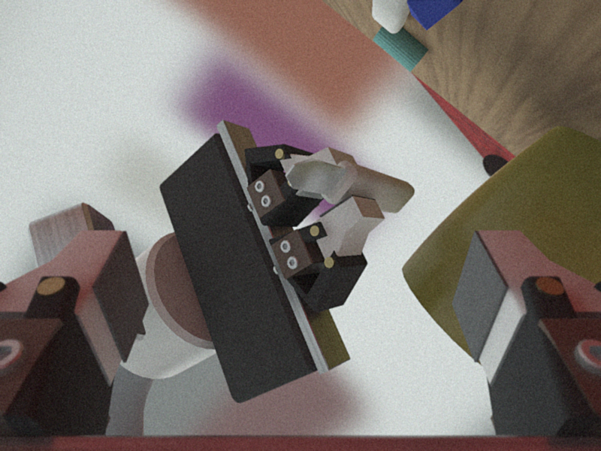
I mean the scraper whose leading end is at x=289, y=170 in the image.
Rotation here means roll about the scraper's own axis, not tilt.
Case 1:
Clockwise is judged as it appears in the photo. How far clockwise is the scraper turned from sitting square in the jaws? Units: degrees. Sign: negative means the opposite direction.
-18

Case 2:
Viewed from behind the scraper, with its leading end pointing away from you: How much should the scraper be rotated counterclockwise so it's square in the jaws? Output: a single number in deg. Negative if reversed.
18

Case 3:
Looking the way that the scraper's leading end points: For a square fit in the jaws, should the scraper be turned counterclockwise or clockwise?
counterclockwise
